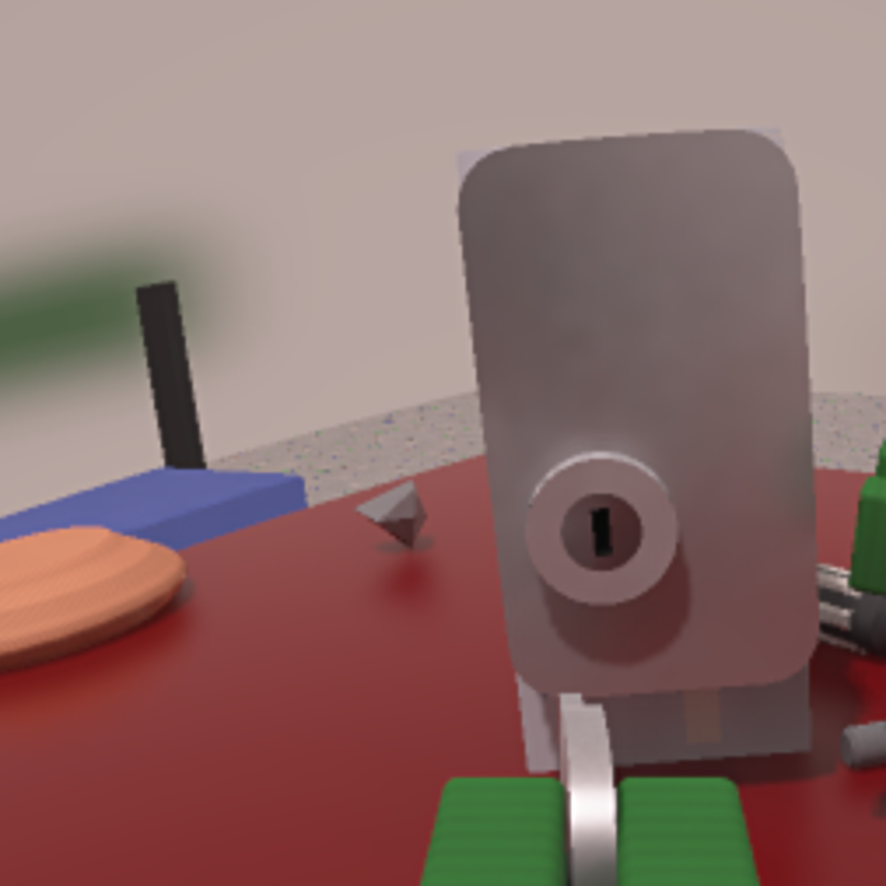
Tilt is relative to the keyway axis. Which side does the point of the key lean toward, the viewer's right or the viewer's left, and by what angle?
The viewer's left, 3°

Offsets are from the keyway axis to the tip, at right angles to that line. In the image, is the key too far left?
Yes

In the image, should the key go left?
No
